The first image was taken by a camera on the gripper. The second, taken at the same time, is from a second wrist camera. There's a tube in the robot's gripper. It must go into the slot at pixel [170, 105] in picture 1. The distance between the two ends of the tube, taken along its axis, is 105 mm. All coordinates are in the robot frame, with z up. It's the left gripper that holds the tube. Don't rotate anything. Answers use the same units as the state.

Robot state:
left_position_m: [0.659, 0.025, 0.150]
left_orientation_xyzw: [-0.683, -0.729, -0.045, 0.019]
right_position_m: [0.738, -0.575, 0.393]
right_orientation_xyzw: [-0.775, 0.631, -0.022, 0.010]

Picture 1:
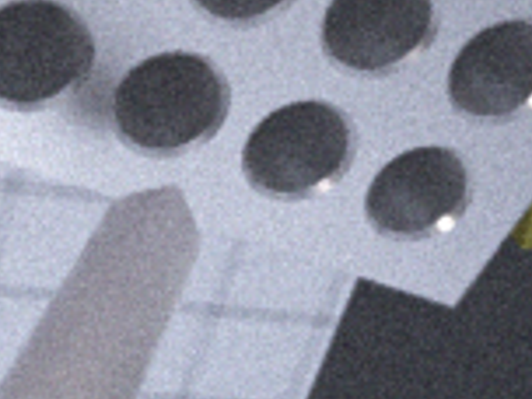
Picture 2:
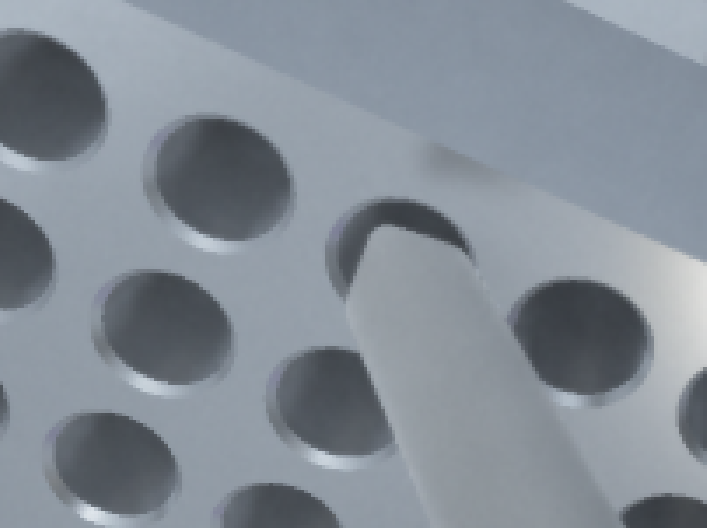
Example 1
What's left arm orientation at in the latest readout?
[-0.683, -0.729, -0.045, 0.019]

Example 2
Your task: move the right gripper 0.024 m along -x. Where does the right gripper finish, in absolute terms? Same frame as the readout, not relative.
[0.714, -0.575, 0.393]
